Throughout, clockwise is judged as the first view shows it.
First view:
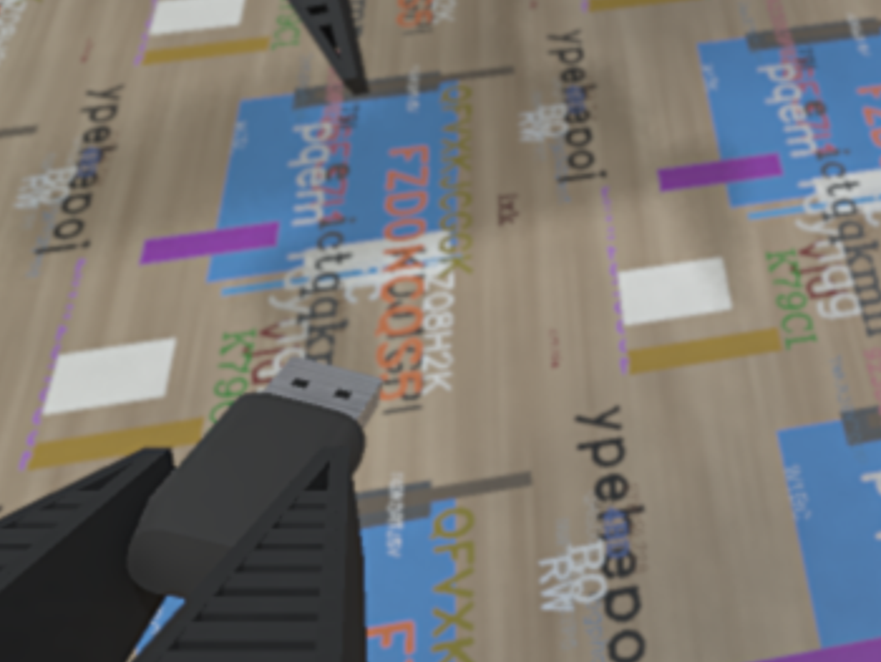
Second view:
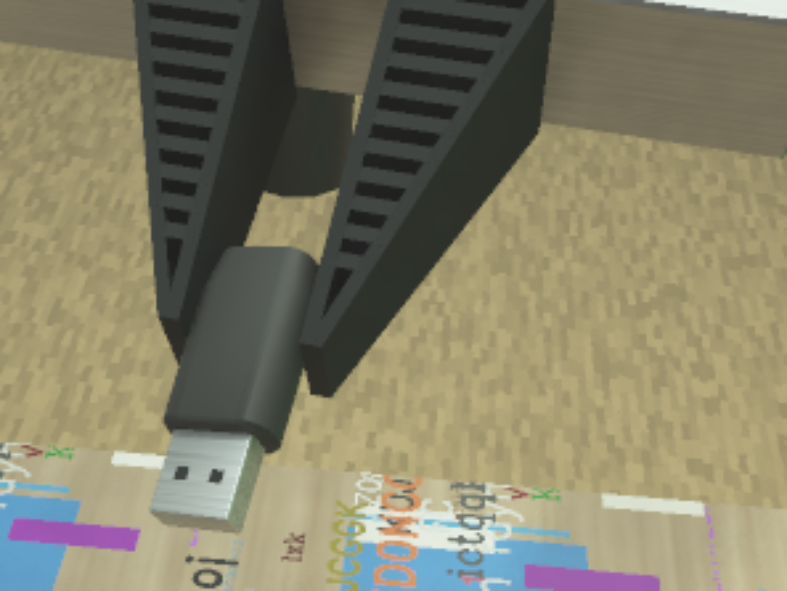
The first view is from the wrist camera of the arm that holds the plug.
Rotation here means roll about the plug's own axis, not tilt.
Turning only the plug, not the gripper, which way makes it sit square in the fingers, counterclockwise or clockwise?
counterclockwise

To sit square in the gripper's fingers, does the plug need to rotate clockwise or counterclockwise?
counterclockwise
